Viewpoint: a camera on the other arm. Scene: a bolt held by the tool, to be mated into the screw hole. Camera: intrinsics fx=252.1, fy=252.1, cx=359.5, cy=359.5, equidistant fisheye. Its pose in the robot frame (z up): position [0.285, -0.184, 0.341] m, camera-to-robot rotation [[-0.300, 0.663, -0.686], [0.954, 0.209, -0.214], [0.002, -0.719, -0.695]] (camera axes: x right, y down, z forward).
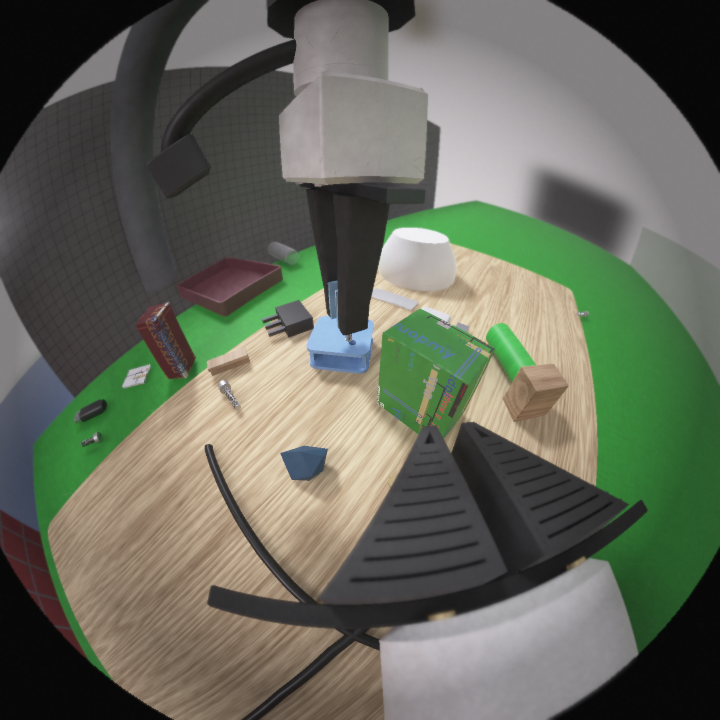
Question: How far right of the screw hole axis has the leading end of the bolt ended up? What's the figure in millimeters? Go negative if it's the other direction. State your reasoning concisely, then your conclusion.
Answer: Leading end at (348, 339), screw hole at (352, 342)
Gap along the axis ≈ 3.5 mm
Pushed straight in, it lands at (349, 343)
Its miss has a component of 3.4 px left
Scale that way ≈ 1.37 px/mm
Offset = 3.4 / 1.37 = 2.5 mm
=> -2.5

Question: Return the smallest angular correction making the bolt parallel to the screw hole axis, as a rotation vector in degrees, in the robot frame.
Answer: [0, 0, 0]

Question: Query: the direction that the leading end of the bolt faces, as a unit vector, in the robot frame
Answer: [0.00, 0.00, -1.00]

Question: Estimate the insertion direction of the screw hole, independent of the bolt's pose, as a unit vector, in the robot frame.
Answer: [0.00, 0.00, -1.00]

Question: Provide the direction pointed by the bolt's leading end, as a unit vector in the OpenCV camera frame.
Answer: [0.00, 0.72, 0.70]

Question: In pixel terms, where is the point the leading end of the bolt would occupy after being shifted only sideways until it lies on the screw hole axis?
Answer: (352, 338)
